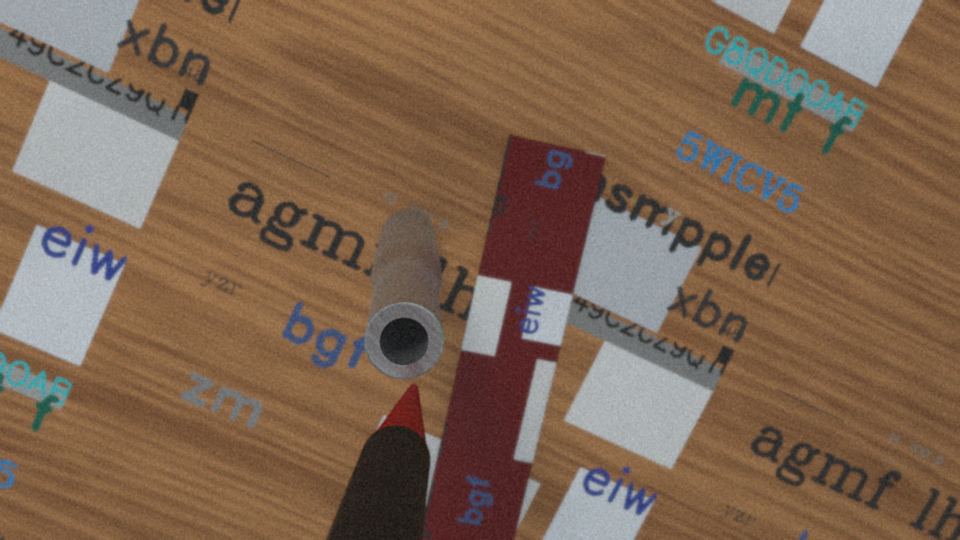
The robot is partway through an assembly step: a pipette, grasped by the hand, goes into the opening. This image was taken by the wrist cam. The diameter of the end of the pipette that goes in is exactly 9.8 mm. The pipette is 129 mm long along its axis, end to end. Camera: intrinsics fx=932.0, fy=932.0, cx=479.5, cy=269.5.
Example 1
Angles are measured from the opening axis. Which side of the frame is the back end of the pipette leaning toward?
Left

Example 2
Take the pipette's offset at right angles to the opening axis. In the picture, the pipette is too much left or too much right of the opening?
Too much right

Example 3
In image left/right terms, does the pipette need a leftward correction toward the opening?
Yes

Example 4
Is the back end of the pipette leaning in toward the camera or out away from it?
toward

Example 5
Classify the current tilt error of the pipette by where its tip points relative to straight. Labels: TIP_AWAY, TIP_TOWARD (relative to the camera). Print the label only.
TIP_AWAY

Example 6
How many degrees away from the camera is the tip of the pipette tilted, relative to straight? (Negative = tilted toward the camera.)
6°

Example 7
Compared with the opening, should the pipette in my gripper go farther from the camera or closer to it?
It should go closer to the camera.
